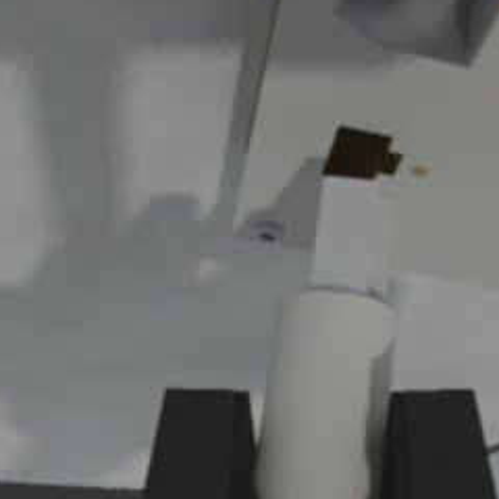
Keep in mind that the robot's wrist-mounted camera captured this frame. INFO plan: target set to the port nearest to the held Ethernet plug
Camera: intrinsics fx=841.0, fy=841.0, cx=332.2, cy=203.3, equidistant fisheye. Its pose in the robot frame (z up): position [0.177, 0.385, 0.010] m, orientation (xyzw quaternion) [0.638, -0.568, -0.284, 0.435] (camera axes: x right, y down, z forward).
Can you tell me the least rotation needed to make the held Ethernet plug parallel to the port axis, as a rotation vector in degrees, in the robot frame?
[-1, 2, -1]

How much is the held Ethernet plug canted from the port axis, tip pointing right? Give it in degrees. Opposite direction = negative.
-1

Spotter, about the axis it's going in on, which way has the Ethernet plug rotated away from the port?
Counterclockwise

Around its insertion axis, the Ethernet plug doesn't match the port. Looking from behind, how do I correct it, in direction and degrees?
Clockwise by 10°

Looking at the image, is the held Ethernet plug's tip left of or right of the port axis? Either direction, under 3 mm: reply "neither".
neither

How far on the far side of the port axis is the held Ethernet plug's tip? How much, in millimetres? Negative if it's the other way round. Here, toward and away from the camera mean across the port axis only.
0

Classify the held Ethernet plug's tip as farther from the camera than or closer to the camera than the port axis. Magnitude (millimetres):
0 mm

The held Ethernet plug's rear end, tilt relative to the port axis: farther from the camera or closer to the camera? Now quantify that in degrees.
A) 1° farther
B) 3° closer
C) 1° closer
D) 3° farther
D

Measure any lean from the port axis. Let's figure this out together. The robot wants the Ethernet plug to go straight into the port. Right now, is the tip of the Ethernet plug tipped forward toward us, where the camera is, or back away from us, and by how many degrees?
Forward toward us, 3 degrees.

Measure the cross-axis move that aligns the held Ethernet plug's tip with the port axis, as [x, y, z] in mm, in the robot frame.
[0.1, 0.0, 0.0]
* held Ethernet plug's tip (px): (350, 199)
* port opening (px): (356, 156)
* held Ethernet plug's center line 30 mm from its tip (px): (323, 433)
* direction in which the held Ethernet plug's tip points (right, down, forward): [0.11, -0.88, 0.46]
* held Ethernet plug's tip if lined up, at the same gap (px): (350, 199)
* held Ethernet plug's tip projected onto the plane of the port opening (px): (356, 157)
